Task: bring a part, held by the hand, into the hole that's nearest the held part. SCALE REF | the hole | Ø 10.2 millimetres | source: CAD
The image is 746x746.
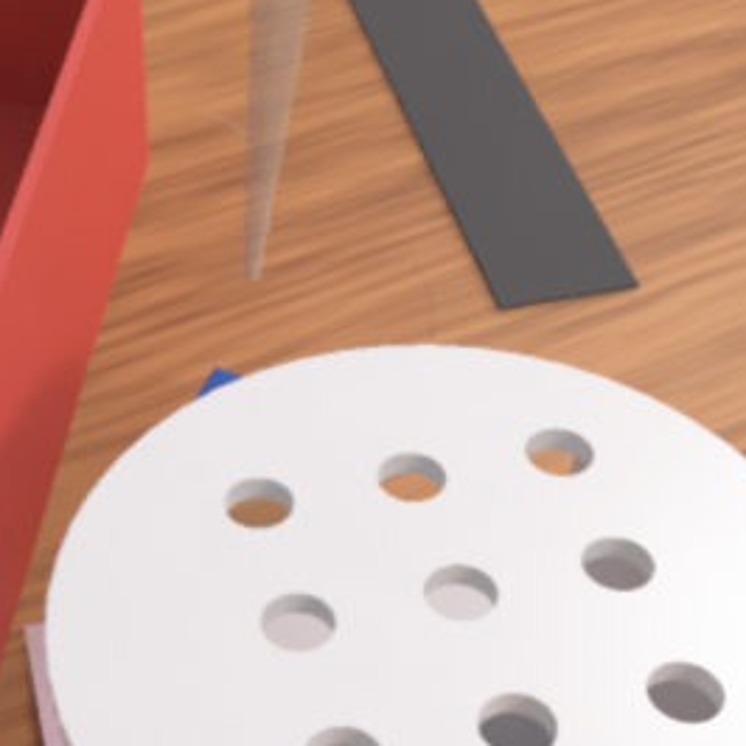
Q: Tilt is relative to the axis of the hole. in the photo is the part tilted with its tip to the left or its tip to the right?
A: left
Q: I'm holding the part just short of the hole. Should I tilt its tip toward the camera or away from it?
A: Away from the camera.
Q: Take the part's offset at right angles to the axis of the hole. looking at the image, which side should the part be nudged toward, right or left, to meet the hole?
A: right
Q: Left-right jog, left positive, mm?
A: -5.9 mm
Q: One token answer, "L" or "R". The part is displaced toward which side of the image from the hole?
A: L
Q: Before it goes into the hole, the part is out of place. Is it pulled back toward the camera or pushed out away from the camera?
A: Pulled back
